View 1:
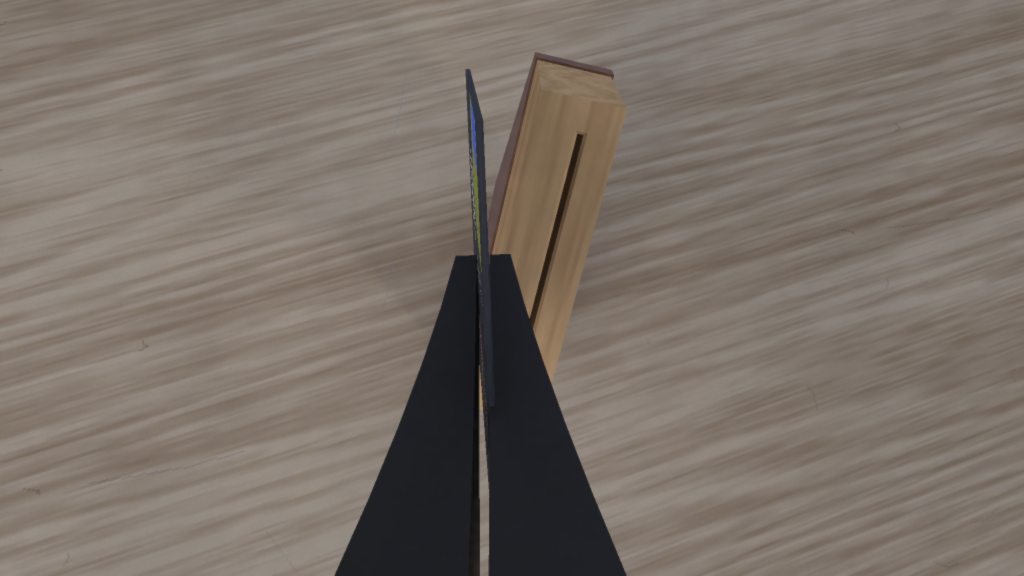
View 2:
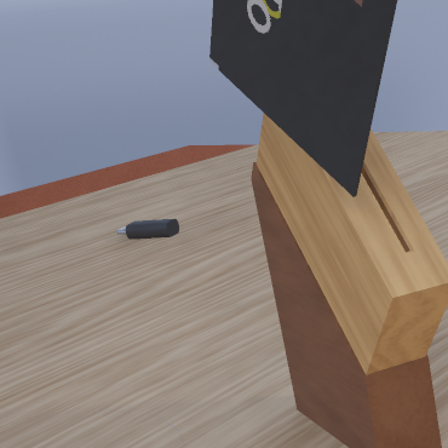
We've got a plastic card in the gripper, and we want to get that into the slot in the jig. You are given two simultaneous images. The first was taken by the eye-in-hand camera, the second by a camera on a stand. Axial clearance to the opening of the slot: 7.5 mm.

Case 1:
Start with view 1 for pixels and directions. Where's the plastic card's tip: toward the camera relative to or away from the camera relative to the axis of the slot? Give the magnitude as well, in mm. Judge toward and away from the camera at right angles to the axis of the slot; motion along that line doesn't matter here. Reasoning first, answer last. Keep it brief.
View 1: leading end at [473, 207], slot at [548, 258]
View 2: leading end at [280, 127], slot at [361, 165]
Let g be the gap along the axis, d the offset away from view 1's camera, and s the offset to the right in view 1
s ≈ -15.4 mm
In view 1 it looks -11.3 mm out along the axis: 0.35 g + 0.93 d + 0.1 s = -11.3
In view 2 it looks 3.3 mm out along the axis: 0.68 g - 0.5 d + 0.54 s = 3.3
Solving: g = 7.3 mm, d = -13.3 mm
So: toward, 13.3 mm

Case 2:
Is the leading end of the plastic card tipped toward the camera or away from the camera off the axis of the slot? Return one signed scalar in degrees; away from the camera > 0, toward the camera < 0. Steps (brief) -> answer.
If it were straight, the plastic card would be seen about 18° from end-on
It's seen about 12° from end-on
Its back end leans 18 - 12 = 6° toward the camera, so its leading end points away from the camera
So: 6

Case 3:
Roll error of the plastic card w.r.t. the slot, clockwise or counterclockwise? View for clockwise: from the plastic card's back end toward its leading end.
counterclockwise
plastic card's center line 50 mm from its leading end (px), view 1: [480, 275]
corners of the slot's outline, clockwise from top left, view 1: [576, 139], [582, 140], [523, 367], [517, 366]
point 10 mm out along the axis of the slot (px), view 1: [550, 276]
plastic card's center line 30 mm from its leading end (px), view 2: [294, 20]
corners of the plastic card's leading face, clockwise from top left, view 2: [212, 65], [215, 64], [352, 192], [349, 194]
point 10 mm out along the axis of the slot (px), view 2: [368, 138]
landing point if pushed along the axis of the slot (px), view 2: [277, 148]
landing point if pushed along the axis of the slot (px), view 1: [475, 196]

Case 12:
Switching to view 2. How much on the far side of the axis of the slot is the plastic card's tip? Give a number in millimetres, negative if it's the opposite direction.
-1.3

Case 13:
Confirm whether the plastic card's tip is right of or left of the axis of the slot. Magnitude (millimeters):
left, 20.4 mm

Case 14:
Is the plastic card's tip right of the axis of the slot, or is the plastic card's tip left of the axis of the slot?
left
